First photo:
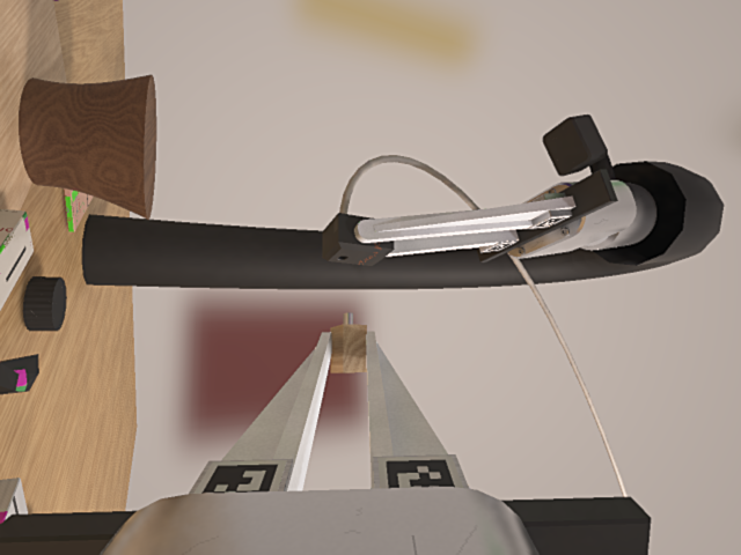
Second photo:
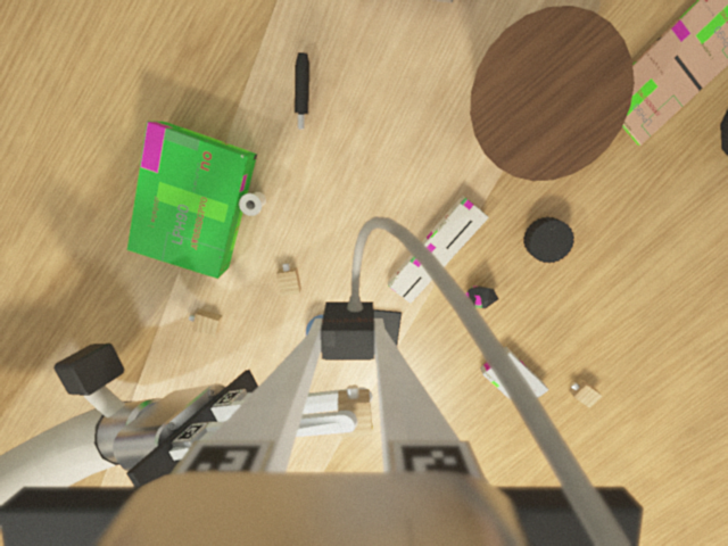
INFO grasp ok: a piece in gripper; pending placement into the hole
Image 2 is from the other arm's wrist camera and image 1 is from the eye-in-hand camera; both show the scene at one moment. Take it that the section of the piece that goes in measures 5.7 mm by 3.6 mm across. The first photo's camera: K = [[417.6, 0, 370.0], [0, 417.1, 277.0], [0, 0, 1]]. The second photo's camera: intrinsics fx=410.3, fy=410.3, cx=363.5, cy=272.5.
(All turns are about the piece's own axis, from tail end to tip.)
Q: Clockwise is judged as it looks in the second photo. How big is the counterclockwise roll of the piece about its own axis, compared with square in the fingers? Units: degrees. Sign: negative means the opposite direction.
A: 24
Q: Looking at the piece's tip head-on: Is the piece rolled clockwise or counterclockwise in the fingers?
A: counterclockwise
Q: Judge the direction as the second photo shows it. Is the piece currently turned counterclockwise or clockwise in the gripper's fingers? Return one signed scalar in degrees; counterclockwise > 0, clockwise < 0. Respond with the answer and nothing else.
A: 24
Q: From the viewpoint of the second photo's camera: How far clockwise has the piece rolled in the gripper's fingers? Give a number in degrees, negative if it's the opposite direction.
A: -24
